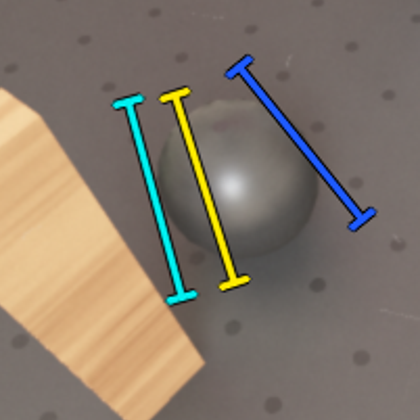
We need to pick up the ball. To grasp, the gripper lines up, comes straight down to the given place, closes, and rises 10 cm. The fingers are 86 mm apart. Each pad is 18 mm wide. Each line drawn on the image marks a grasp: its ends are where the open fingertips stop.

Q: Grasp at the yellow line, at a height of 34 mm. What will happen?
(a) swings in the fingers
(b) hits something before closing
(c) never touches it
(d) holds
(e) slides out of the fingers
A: d
